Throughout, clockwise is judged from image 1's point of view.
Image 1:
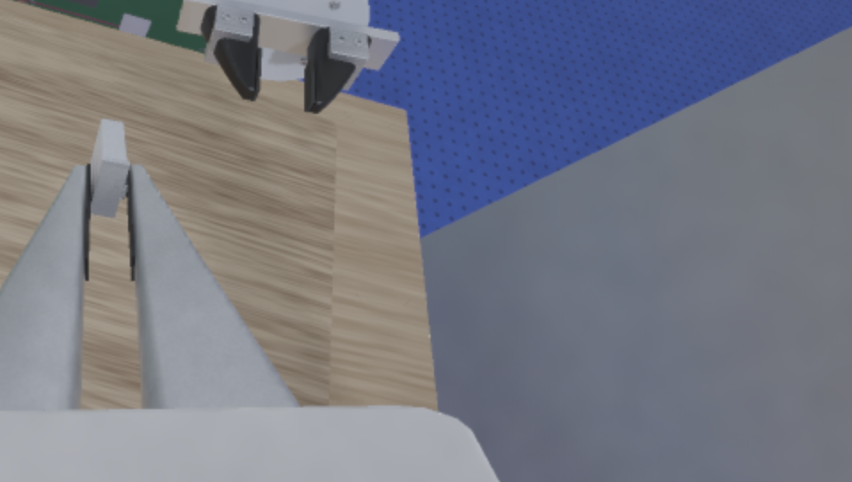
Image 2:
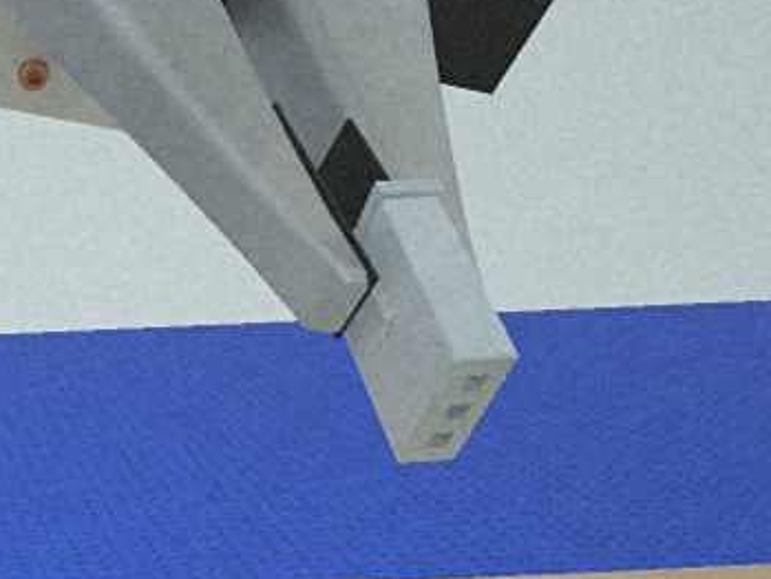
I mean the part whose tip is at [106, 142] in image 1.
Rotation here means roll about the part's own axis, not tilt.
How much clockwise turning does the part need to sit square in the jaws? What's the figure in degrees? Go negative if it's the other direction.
-14
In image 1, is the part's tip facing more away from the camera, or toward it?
Away
